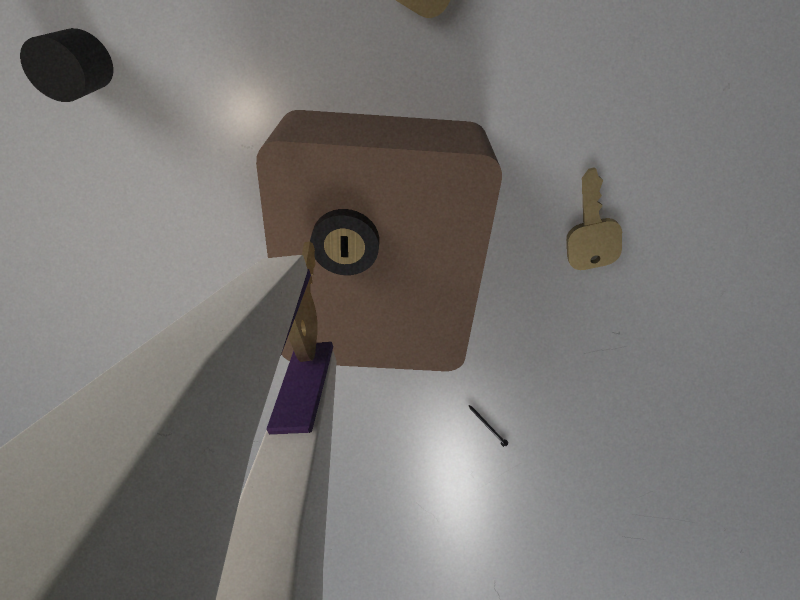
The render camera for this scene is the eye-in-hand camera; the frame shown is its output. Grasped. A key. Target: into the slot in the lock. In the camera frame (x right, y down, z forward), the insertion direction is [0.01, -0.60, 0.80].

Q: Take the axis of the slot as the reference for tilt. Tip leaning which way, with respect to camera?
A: Away from the camera.

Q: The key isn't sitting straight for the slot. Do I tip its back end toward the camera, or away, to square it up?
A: Away

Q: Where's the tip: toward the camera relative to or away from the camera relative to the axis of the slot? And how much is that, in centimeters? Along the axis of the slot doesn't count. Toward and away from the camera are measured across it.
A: Toward, 0.02 cm

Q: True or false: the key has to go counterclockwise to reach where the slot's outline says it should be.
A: False.

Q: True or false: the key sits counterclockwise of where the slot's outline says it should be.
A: True.

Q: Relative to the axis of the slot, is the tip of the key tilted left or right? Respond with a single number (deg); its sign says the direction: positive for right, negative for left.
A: -4.4

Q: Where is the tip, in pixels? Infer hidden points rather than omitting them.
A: (310,247)

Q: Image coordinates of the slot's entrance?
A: (344,246)

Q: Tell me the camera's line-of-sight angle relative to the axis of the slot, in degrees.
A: 31.0 degrees

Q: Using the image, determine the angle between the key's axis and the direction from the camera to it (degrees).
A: 30.6 degrees

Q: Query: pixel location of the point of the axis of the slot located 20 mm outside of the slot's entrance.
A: (337,281)

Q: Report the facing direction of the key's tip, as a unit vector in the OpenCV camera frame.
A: [-0.07, -0.60, 0.80]

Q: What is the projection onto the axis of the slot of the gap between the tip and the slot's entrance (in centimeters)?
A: 0.60 cm

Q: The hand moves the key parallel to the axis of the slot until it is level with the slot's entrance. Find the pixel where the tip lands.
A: (314,237)

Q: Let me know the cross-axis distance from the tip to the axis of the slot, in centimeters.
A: 1.01 cm
